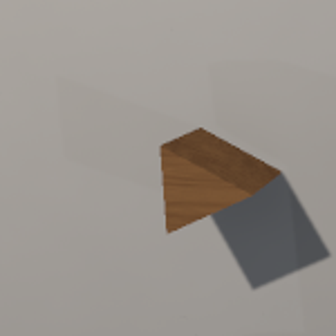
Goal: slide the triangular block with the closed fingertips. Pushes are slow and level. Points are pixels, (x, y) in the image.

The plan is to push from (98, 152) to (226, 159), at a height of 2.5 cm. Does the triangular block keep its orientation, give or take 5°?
No
